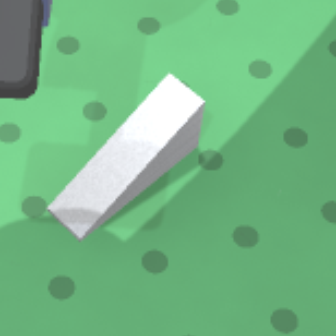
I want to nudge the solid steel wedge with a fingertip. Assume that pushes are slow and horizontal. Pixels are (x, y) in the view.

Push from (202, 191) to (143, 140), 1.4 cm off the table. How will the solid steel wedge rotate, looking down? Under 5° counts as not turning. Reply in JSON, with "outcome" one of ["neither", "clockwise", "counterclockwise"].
{"outcome": "counterclockwise"}
